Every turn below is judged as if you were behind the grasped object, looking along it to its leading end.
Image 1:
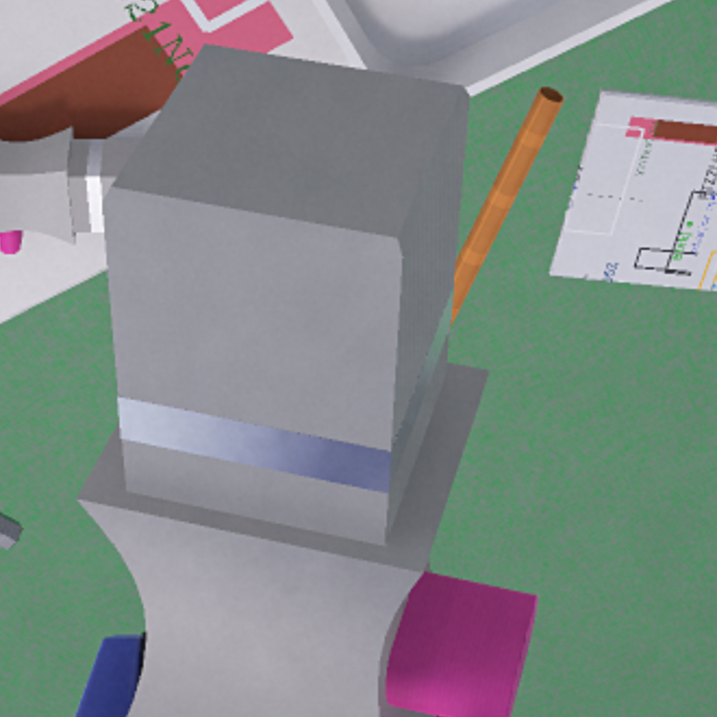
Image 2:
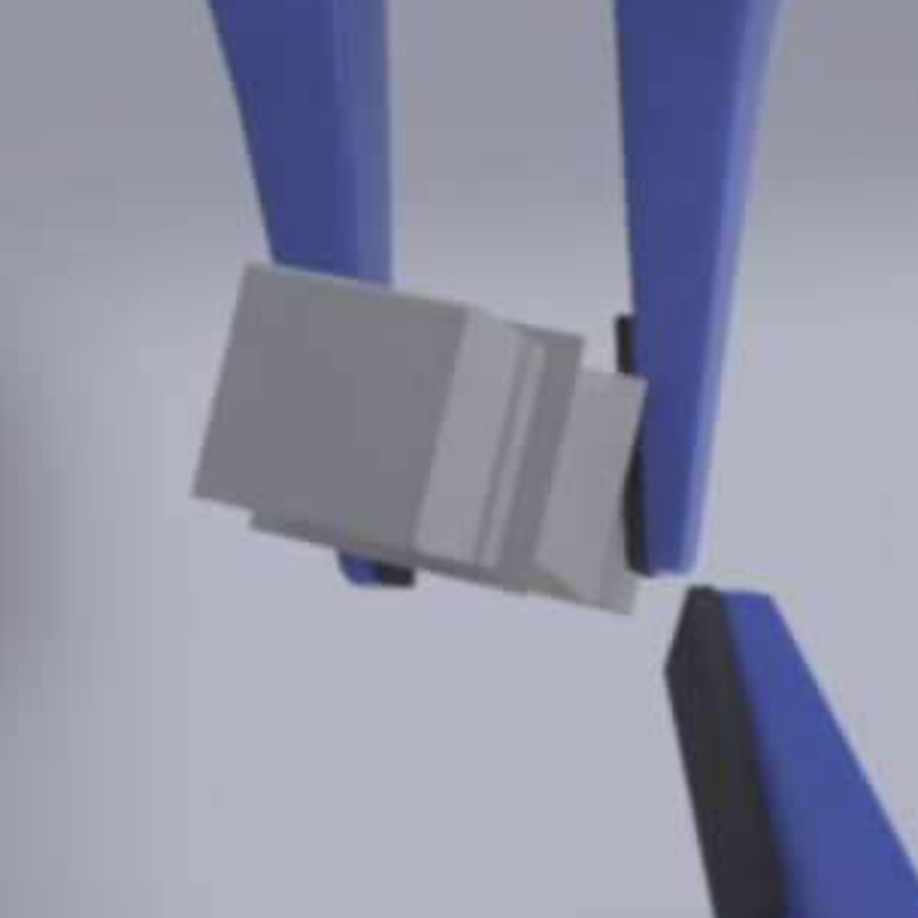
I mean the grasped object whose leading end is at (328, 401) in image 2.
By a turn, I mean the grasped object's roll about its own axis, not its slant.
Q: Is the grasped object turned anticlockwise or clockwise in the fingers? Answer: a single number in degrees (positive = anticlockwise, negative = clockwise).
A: 16
